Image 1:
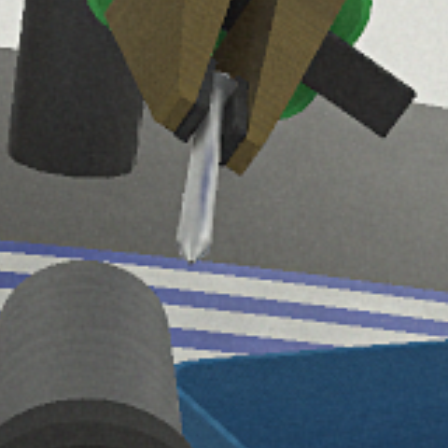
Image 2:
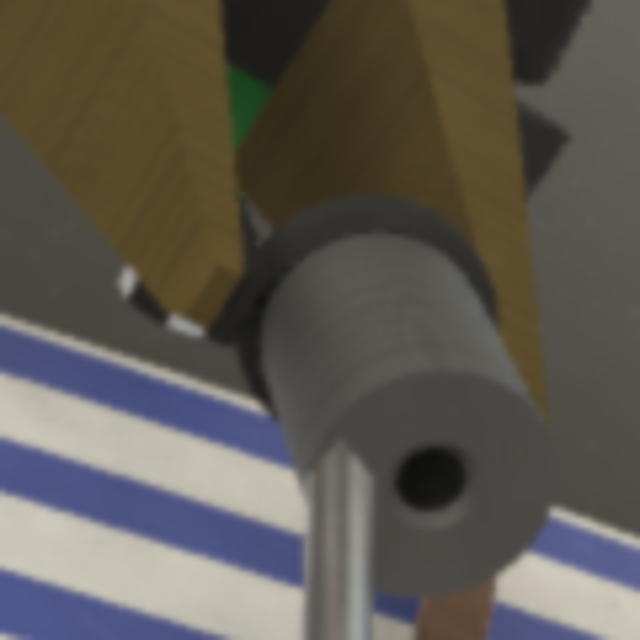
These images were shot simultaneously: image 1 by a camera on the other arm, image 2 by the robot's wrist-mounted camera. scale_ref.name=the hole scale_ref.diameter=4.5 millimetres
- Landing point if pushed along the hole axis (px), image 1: [198, 310]
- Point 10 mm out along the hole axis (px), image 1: [82, 288]
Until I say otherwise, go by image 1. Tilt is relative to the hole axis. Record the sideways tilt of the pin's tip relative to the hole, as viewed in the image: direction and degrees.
Left, 7°
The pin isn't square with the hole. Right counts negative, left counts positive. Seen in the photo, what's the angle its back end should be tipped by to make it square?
7°
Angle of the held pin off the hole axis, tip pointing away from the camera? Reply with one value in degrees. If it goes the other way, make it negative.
-5
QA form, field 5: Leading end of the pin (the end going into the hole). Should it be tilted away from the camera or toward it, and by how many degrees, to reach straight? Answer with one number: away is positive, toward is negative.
5°
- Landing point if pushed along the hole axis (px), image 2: [315, 375]
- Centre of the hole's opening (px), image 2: [433, 486]
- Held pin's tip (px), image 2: [339, 444]
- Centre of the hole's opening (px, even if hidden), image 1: [82, 338]
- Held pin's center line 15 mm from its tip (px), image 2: [338, 566]
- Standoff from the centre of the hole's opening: 10.0 mm
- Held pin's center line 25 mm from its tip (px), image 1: [201, 185]
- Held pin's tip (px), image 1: [190, 262]
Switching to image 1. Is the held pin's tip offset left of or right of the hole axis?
Right
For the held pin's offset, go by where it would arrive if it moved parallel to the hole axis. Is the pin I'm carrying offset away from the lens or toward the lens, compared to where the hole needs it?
It's offset toward the lens.
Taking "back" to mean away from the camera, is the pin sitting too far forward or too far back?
too far forward
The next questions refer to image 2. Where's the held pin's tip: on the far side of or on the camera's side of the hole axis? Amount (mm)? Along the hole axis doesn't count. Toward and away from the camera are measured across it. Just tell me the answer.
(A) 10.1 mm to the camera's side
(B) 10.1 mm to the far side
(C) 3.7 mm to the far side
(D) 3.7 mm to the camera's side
A
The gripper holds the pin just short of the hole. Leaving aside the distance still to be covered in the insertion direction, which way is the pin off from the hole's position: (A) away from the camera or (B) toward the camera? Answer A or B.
B
